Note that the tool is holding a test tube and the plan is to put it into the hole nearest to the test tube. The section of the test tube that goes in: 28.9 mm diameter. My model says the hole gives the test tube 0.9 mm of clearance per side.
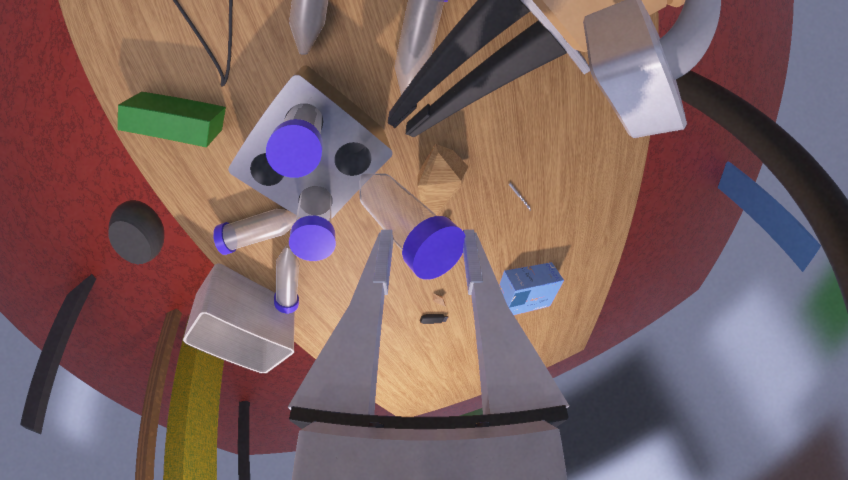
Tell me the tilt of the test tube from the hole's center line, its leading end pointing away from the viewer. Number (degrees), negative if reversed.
1

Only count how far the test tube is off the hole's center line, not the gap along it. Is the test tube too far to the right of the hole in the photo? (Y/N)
Y

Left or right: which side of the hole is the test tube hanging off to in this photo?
right
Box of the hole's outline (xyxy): [334, 142, 371, 175]

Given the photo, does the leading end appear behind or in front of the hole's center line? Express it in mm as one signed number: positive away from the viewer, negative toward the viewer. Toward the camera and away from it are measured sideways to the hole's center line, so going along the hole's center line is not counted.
7.8

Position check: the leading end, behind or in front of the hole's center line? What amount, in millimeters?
Behind, 7.8 mm
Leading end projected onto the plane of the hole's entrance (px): [362, 166]
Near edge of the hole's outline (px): [350, 142]
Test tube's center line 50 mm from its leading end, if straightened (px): [370, 215]
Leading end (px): [364, 177]

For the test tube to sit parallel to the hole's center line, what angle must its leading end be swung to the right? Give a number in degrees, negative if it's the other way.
19
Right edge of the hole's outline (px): [371, 157]
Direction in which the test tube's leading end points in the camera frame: [-0.54, -0.53, 0.65]
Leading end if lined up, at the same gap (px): [353, 170]
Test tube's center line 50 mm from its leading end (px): [394, 207]
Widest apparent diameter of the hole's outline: 37 px
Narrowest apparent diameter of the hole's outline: 33 px
